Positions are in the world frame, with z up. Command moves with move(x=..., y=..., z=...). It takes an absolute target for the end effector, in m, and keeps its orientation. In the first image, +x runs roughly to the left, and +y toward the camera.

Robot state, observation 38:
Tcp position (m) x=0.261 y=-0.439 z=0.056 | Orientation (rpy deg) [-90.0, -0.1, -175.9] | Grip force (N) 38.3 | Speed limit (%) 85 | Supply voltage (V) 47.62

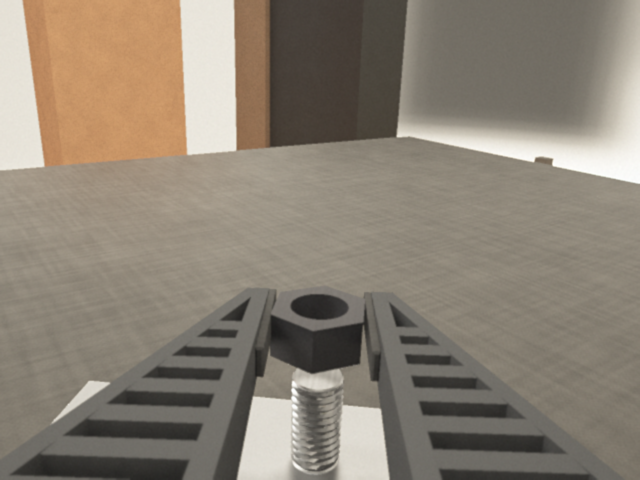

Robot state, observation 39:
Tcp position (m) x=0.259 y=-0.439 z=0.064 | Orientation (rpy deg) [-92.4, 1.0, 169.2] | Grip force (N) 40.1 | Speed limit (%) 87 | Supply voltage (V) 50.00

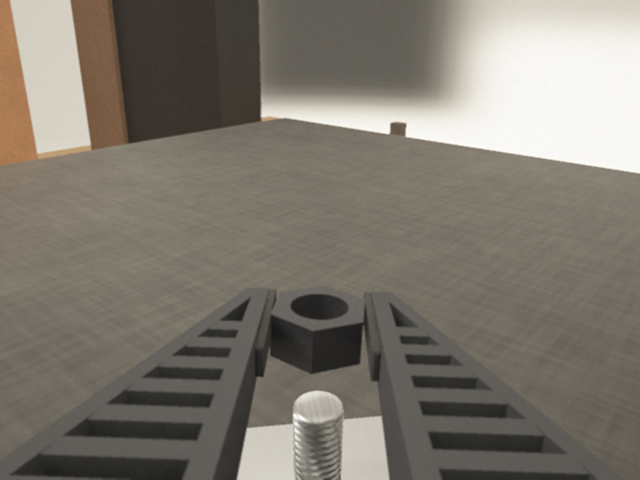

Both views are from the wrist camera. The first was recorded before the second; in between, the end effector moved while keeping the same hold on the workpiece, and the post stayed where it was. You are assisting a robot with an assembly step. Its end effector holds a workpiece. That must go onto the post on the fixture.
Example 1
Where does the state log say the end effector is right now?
x=0.259 y=-0.439 z=0.064
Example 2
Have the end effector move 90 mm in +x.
move(x=0.349, y=-0.439, z=0.064)
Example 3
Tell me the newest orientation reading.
[-92.4, 1.0, 169.2]
